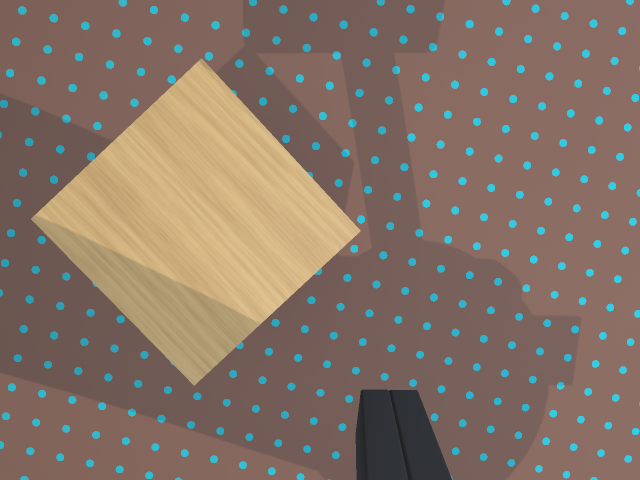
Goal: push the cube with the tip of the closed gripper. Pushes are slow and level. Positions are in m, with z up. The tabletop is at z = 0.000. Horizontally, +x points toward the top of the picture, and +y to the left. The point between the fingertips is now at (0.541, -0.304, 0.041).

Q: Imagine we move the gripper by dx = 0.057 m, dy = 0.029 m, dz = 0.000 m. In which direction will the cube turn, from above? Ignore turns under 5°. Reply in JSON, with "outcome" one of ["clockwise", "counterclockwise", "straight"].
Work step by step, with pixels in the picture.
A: The push goes from (384, 408) to (269, 187).
In the picture, it goes mostly up.
The center of mass is at (222, 224). Projected to the push's height, it's at (210, 224).
The push's line passes right of the center of mass.
Pushing up, right of the center of mass, turns it counterclockwise.
Answer: {"outcome": "counterclockwise"}
